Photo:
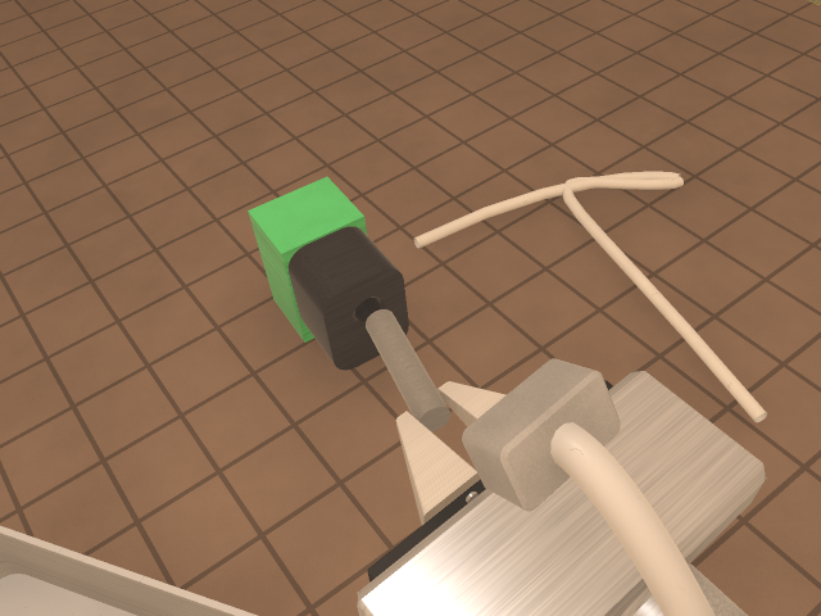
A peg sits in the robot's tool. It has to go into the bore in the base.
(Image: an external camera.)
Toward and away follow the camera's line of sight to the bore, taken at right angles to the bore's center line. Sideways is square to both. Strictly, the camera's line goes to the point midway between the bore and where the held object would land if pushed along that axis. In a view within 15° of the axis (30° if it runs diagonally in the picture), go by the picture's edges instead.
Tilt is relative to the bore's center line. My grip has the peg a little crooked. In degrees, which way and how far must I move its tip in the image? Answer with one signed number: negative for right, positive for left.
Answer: 7.4°
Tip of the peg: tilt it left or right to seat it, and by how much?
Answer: Left by 7.4°
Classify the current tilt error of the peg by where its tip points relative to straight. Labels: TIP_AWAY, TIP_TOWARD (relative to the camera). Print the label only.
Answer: TIP_AWAY
